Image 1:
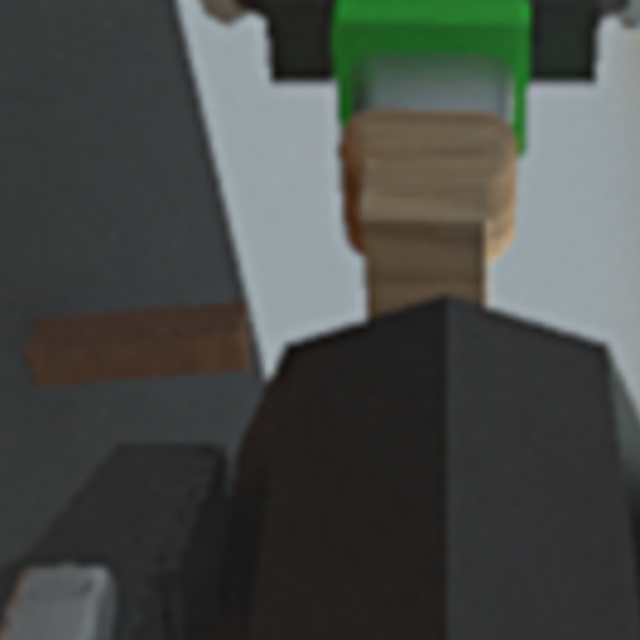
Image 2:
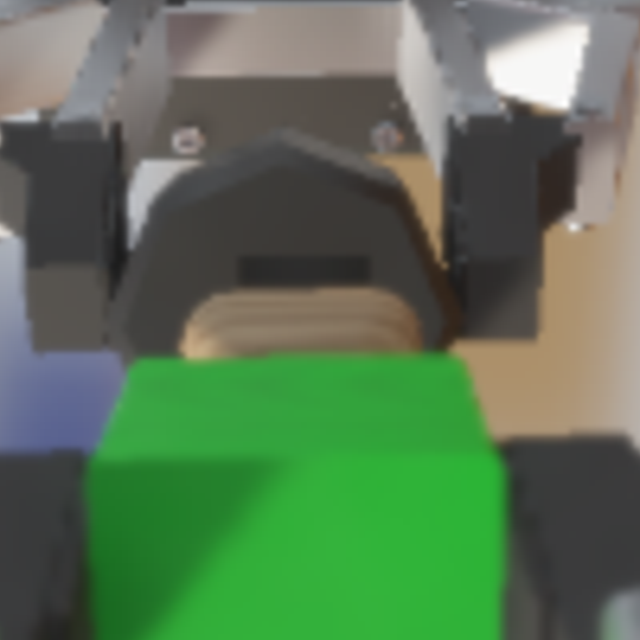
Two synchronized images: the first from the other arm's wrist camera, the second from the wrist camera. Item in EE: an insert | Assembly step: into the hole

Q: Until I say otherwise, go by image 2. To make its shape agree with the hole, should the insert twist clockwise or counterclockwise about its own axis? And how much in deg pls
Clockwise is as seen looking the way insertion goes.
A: Counterclockwise, 0.4°
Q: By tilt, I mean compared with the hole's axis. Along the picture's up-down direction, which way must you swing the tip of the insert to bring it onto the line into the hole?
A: Downward
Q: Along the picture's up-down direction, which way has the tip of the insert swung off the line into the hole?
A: Upward
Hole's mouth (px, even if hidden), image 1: (422, 429)
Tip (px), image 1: (425, 271)
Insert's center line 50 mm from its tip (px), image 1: (432, 67)
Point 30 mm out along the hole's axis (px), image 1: (425, 247)
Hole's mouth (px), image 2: (306, 319)
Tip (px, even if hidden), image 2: (305, 357)
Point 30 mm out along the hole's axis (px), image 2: (306, 364)
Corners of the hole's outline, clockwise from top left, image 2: (240, 257), (369, 254), (371, 380), (244, 383)
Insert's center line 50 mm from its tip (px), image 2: (300, 512)
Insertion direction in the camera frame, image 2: [-0.04, -0.18, 0.98]
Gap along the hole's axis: 25.6 mm
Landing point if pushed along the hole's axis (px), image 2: (305, 319)
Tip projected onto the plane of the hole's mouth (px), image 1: (423, 430)
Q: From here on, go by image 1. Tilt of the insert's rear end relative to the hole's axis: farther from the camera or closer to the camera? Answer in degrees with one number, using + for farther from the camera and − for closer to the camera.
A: 3.9
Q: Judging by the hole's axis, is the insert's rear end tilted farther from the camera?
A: Yes
